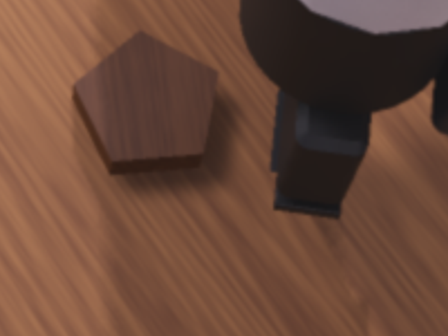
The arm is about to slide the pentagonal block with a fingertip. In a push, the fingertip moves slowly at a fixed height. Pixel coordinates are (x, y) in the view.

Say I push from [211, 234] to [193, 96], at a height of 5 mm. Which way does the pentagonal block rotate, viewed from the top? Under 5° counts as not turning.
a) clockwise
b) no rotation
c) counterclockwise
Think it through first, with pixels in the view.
In the view, it goes mostly up.
The center of mass is at [147, 107].
The push's line passes right of the center of mass.
Pushing up, right of the center of mass, turns it counterclockwise.
Answer: c
